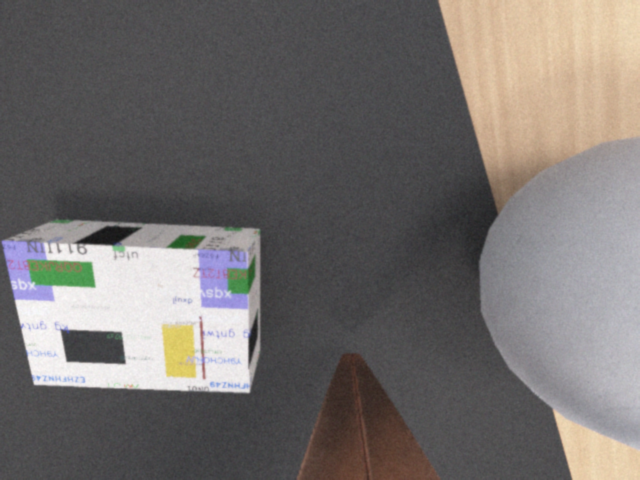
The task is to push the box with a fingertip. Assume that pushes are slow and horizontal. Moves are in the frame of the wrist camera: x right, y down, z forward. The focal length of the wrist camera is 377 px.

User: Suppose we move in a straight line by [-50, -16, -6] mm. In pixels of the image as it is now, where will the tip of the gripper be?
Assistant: [184, 311]

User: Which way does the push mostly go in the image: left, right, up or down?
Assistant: left

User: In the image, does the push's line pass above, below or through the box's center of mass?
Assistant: Through it

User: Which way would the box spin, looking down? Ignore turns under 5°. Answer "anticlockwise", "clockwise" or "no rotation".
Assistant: no rotation

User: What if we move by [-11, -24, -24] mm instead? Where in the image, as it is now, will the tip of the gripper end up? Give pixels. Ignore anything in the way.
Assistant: [316, 294]

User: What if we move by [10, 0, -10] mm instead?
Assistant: [387, 370]

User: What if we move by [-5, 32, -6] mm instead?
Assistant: [334, 474]

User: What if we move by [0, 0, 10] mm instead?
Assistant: [348, 350]
